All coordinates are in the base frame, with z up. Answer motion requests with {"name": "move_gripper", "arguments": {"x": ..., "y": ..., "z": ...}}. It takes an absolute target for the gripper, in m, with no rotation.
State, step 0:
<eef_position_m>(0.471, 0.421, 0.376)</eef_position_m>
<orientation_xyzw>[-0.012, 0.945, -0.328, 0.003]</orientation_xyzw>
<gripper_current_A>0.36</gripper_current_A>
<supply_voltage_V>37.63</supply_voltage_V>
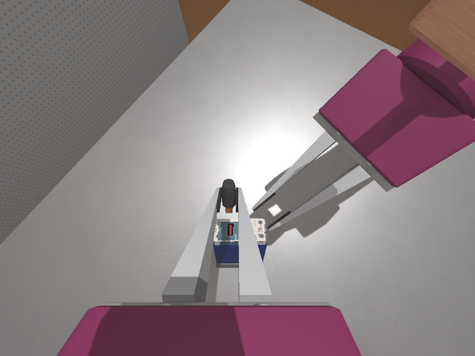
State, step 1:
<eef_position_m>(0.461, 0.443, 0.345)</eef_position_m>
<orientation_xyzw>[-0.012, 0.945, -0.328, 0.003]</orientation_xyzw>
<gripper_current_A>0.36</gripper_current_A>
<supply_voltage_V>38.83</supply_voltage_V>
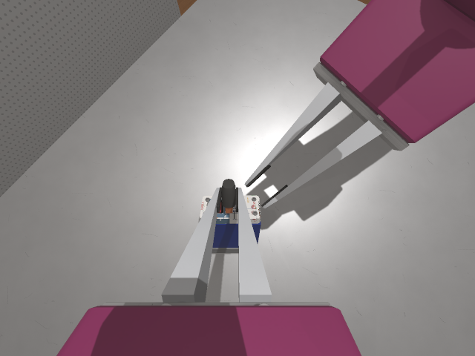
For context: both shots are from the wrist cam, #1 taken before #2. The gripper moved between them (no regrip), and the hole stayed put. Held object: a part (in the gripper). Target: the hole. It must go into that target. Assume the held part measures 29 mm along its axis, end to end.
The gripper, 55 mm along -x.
{"name": "move_gripper", "arguments": {"x": 0.406, "y": 0.443, "z": 0.345}}
